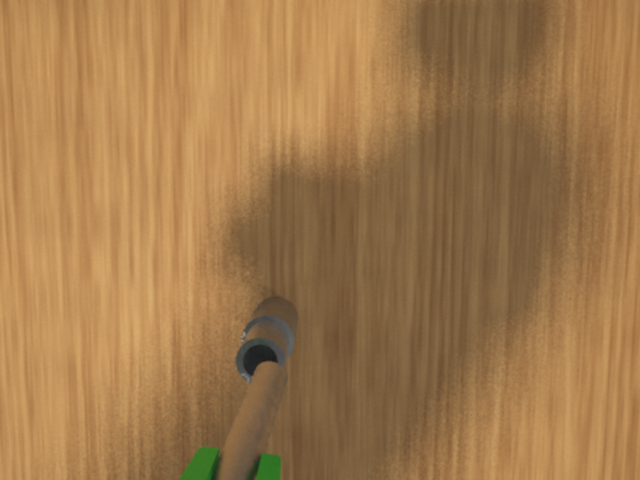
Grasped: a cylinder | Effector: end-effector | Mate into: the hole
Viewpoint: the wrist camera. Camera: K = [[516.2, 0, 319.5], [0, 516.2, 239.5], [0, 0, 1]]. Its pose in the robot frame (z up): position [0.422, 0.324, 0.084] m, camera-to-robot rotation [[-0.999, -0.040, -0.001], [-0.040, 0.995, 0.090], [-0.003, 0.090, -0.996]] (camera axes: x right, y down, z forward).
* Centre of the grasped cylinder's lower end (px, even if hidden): (272, 372)
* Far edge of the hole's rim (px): (255, 377)
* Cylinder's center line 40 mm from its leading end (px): (239, 464)
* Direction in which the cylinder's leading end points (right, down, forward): [0.15, -0.41, 0.90]
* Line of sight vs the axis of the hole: 20°
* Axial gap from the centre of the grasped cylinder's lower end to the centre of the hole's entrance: 10.3 mm
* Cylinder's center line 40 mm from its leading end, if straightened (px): (258, 423)

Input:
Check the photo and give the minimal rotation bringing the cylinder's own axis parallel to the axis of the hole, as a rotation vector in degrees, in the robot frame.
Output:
[19, -8, 0]

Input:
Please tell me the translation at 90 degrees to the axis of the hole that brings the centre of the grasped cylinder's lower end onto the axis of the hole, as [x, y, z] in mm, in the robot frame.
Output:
[5.4, -0.3, 0.0]

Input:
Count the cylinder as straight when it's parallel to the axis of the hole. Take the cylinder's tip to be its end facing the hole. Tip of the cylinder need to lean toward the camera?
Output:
No

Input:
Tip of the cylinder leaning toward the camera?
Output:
Yes

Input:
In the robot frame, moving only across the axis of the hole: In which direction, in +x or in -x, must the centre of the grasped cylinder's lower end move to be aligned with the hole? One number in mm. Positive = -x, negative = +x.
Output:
-5.4

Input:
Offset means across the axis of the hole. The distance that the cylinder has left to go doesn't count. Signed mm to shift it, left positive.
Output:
5.3 mm

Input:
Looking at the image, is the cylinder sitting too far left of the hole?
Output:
No

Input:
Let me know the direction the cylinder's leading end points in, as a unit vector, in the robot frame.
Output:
[-0.13, -0.33, -0.93]

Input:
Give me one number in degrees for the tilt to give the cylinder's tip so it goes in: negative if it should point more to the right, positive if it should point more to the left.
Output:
+2°
